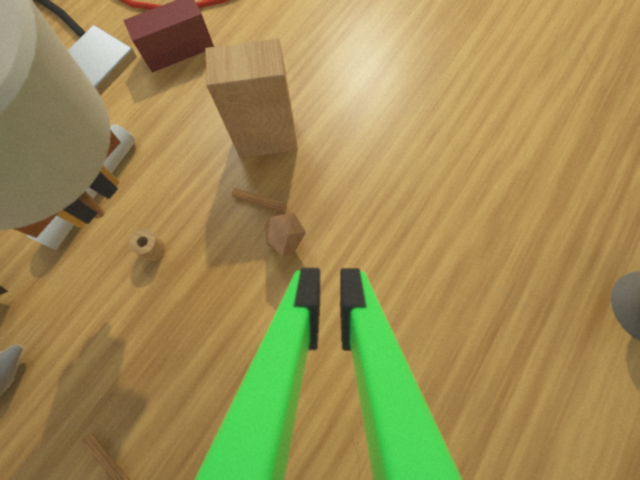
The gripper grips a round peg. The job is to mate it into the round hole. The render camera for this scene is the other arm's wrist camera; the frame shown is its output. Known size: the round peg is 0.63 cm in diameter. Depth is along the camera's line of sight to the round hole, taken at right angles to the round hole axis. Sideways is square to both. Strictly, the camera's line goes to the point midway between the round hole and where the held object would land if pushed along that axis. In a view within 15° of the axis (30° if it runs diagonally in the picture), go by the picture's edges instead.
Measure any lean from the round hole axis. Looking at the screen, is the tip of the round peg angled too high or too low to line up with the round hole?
Too low

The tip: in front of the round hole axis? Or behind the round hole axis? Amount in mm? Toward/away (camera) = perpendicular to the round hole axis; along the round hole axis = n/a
Behind, 9.5 mm
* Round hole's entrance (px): (142,241)
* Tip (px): (98,213)
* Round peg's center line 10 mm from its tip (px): (88,203)
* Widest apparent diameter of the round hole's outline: 12 px
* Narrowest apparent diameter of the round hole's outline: 10 px
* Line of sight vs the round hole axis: 34°
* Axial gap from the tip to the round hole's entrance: 32.5 mm
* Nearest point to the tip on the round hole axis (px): (112,221)
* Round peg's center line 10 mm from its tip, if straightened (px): (87,205)
